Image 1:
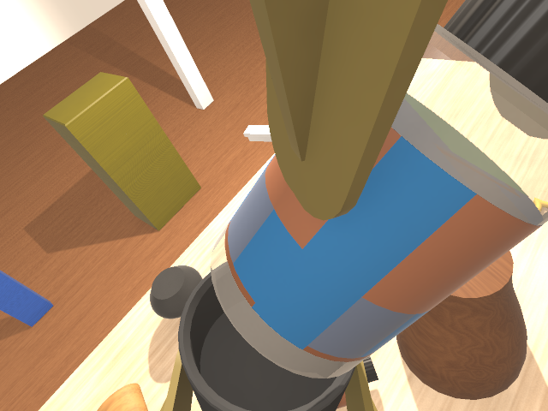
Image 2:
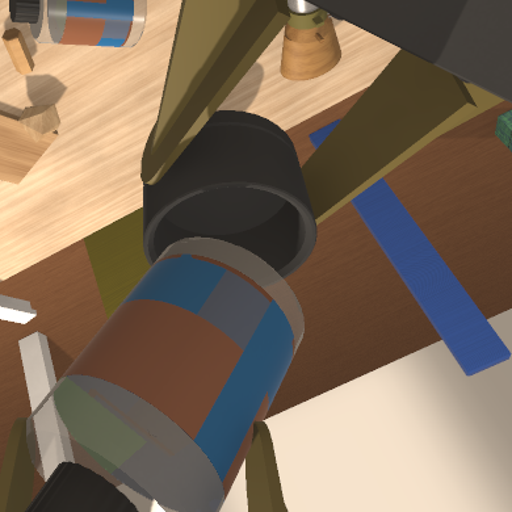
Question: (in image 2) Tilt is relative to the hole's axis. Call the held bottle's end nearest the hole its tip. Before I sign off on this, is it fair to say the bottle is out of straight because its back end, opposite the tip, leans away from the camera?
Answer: No
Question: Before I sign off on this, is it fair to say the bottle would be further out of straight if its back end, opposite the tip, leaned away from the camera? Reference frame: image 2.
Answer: No
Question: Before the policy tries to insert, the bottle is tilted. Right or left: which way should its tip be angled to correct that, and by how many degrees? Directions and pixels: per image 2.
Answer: Left, 29.7 degrees
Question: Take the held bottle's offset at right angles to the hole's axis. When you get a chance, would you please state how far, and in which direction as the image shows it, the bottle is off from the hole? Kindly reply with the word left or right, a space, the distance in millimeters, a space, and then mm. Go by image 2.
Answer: left 1.6 mm
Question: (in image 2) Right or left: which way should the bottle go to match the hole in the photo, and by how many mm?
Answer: Right, 1.6 mm
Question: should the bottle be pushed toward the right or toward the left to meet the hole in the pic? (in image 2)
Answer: toward the right
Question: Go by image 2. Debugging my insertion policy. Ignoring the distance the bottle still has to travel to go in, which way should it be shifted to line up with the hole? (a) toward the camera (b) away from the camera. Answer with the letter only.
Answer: b
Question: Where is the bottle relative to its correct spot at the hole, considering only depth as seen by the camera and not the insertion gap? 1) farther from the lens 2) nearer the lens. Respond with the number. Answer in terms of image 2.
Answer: 2
